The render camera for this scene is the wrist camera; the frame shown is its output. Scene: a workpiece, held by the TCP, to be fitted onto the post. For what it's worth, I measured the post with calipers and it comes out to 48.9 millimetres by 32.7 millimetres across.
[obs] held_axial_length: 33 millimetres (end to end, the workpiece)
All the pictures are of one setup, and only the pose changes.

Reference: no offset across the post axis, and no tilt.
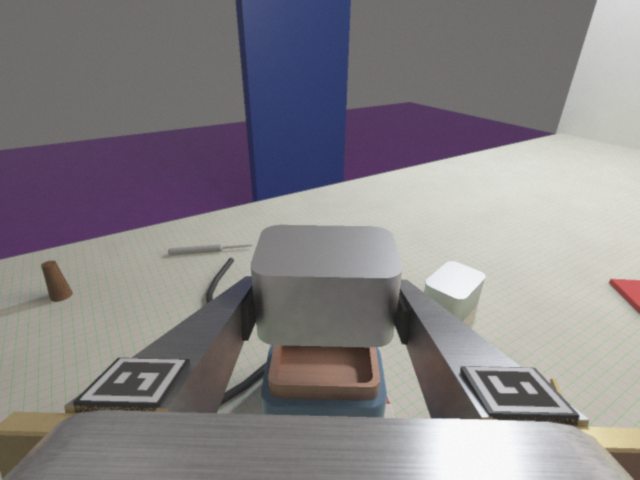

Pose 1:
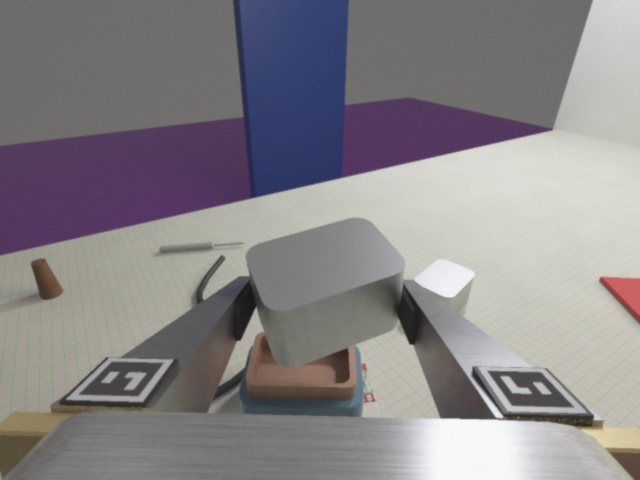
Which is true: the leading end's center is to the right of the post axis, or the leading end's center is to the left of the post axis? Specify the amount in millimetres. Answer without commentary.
10.6 mm right
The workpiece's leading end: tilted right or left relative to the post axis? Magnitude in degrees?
3° right
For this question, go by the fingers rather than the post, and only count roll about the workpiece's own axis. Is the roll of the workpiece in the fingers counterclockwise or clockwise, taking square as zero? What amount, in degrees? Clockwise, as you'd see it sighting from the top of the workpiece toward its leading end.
24° counterclockwise
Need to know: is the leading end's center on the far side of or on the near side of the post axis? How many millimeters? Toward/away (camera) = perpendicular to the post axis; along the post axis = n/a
0.7 mm to the far side
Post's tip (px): [302, 357]
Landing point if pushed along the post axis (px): [325, 355]
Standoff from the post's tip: 25.1 mm

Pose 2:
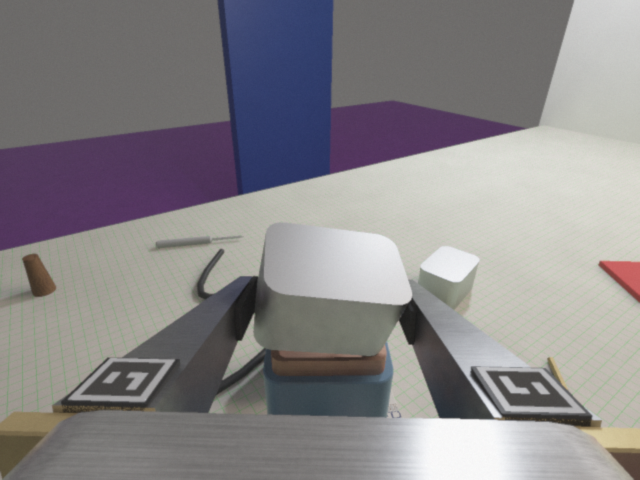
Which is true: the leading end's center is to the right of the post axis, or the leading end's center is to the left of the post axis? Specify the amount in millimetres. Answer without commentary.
4.4 mm left
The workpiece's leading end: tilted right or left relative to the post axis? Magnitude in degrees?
13° left
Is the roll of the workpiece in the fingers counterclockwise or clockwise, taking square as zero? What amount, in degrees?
6° counterclockwise
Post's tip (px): [327, 332]
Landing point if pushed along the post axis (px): [318, 332]
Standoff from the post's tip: 10.7 mm
